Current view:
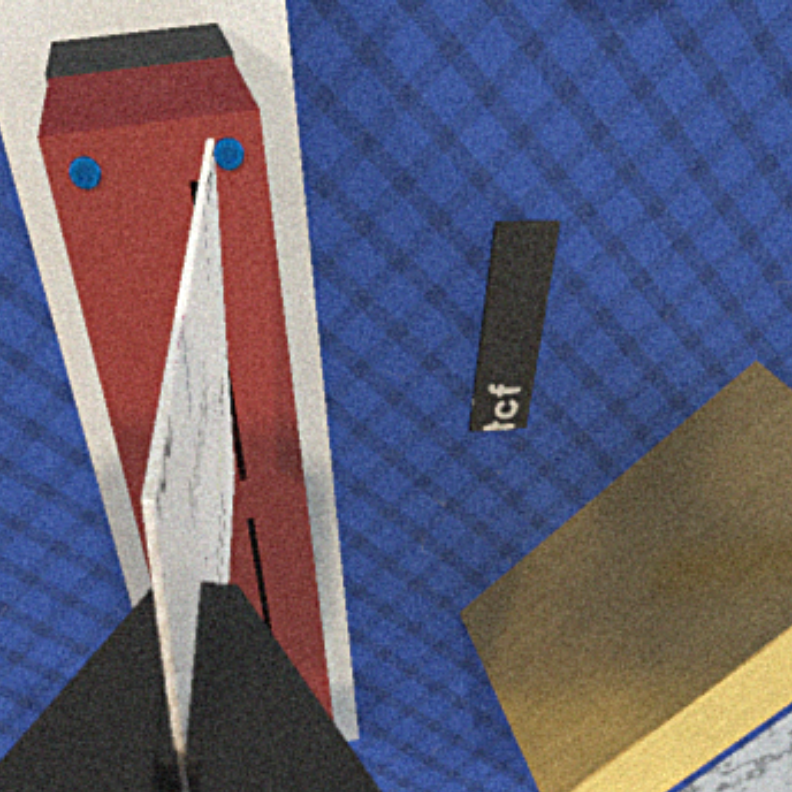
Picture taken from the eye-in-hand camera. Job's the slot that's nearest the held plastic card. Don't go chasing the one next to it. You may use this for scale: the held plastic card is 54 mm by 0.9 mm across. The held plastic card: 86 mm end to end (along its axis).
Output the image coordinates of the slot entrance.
[221, 345]

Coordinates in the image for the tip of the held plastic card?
[222, 323]

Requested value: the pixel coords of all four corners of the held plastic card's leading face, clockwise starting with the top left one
[207, 149], [214, 149], [233, 465], [228, 465]

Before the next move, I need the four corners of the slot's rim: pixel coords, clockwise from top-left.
[190, 187], [199, 186], [246, 475], [239, 477]

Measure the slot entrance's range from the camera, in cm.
17.0 cm

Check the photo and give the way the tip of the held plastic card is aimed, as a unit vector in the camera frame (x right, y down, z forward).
[-0.07, -0.61, 0.79]

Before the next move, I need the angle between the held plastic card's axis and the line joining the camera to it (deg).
25

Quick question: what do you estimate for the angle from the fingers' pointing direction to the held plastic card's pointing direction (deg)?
0

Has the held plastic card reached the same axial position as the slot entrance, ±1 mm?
No

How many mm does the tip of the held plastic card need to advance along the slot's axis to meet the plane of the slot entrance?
12 mm

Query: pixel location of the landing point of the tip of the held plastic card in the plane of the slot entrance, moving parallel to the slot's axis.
[215, 294]

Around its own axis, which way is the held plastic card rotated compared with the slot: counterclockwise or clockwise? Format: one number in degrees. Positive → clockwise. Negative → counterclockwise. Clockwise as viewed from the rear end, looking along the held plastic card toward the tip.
+5

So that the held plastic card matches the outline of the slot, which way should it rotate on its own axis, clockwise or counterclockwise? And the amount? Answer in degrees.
5° counterclockwise

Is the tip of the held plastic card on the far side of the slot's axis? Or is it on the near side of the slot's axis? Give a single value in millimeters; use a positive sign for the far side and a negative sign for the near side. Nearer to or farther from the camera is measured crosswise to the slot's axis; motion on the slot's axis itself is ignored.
-9

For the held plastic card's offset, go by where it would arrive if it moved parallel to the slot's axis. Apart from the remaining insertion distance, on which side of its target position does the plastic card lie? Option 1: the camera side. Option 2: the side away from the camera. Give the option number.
1

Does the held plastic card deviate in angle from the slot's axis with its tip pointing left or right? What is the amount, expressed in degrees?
8° right

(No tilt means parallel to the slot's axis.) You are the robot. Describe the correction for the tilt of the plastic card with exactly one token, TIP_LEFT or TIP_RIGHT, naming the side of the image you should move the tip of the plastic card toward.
TIP_LEFT
